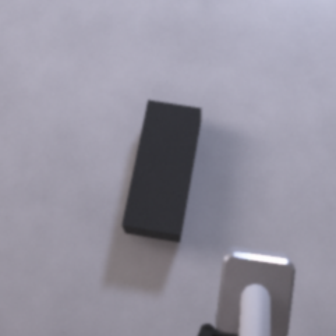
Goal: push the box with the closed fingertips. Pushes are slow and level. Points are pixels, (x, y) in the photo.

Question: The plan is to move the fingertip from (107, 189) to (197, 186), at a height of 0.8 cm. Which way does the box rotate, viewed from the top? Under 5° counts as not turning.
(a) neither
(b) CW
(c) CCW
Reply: c

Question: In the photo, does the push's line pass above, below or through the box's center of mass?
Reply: Below it

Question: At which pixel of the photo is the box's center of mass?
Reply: (163, 170)
